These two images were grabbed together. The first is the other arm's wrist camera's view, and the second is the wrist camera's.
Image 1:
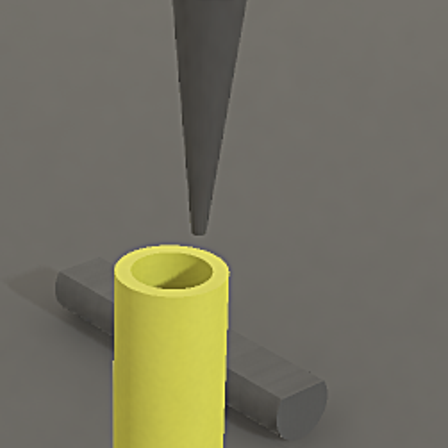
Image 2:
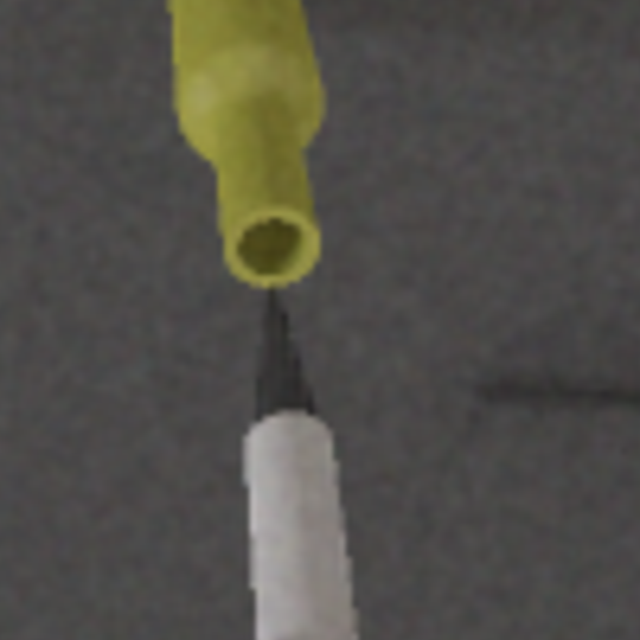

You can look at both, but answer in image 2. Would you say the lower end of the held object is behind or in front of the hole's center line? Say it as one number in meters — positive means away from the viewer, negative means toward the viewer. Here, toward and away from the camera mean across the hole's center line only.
0.0042

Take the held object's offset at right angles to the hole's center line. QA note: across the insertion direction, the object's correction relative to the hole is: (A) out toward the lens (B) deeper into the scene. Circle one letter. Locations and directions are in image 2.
A

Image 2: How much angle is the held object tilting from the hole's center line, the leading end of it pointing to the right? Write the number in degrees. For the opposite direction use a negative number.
1

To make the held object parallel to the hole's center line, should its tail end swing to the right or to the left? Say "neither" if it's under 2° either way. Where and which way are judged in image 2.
neither

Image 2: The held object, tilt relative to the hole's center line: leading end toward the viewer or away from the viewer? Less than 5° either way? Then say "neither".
neither
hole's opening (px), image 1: (171, 270)
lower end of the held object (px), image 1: (198, 232)
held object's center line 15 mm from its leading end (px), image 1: (204, 101)
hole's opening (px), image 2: (272, 247)
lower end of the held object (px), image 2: (272, 289)
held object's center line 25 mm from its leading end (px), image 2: (286, 422)
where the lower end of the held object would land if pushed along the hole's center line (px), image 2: (270, 275)
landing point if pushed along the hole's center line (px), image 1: (198, 257)

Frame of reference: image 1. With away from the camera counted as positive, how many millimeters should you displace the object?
-3.2 mm
